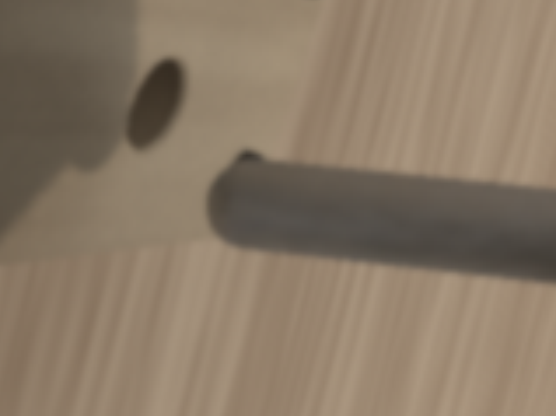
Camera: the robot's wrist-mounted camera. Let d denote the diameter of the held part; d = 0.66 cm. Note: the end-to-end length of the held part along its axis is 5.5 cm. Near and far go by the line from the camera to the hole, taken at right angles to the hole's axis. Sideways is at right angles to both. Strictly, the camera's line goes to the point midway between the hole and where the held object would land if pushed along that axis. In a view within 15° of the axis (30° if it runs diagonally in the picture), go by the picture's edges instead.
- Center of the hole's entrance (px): x=158, y=105
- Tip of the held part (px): x=210, y=199
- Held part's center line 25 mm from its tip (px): x=535, y=234
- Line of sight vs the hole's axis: 62 degrees
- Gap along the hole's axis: 7.7 mm
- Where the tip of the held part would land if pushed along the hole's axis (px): x=124, y=166
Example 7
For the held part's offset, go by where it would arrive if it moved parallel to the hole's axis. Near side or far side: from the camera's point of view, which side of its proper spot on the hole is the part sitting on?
Near side
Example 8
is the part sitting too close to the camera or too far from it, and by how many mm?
too close to the camera, 1.1 mm
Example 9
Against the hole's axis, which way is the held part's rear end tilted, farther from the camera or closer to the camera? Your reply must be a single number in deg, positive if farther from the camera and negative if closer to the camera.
+2
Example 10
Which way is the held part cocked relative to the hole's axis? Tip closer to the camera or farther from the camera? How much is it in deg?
Closer, 2 degrees
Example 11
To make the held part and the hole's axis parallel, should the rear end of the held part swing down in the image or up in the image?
Down
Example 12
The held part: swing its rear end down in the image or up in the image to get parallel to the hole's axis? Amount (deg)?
Down, 13 degrees
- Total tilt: 13 degrees
